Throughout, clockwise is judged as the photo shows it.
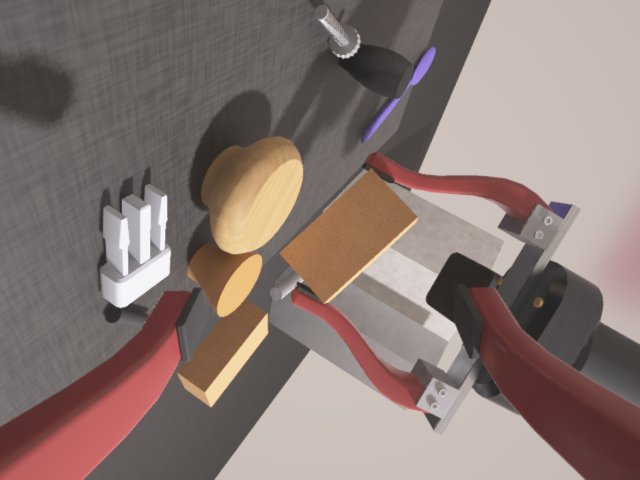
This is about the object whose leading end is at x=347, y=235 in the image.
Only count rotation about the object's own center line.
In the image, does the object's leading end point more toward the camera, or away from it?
Toward
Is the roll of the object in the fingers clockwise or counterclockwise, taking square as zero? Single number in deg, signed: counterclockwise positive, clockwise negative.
-17
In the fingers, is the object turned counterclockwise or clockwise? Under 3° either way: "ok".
Clockwise
